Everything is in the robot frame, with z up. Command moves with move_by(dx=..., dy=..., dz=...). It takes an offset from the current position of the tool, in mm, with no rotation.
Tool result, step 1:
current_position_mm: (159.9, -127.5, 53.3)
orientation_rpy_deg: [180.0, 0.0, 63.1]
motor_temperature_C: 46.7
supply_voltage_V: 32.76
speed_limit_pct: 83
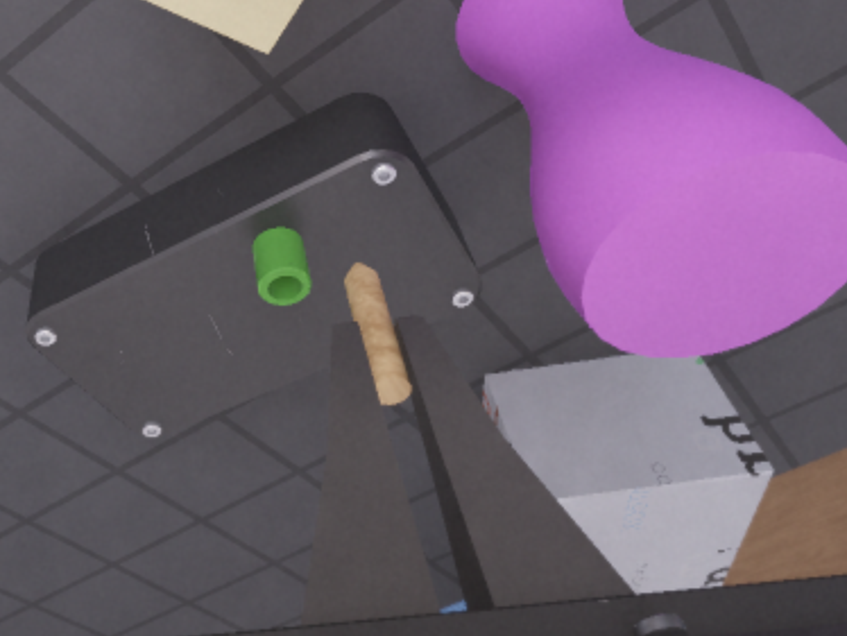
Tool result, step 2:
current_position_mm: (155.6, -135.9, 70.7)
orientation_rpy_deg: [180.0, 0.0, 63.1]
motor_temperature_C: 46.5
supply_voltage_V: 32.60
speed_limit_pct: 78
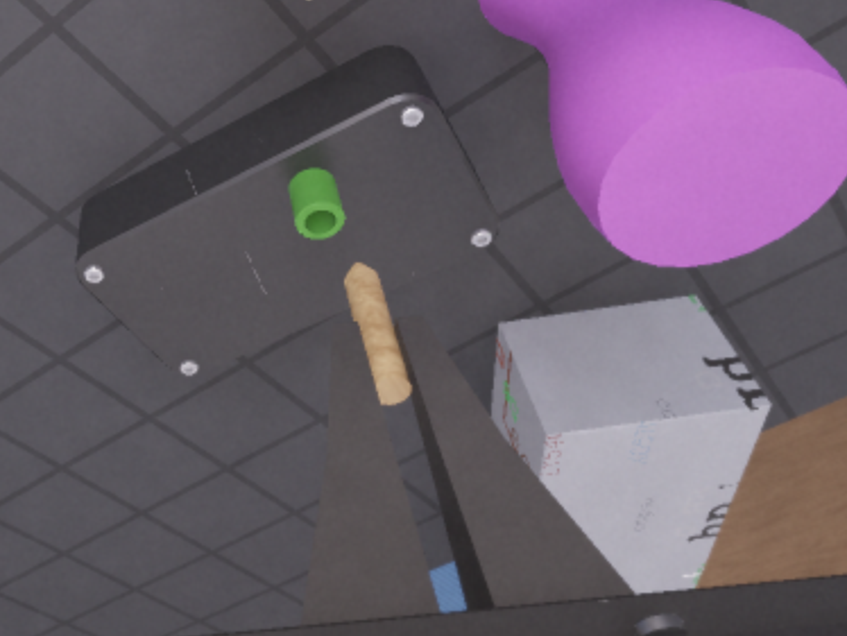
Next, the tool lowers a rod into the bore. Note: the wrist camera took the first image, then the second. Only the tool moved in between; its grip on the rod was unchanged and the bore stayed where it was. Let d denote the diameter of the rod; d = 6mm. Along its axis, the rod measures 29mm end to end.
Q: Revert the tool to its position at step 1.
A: move_by(dx=4.3, dy=8.4, dz=-17.4)

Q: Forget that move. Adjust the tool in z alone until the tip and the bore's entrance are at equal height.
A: move_by(dx=0.0, dy=0.0, dz=-21.1)

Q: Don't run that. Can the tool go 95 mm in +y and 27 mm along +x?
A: move_by(dx=27.0, dy=95.0, dz=0.0)
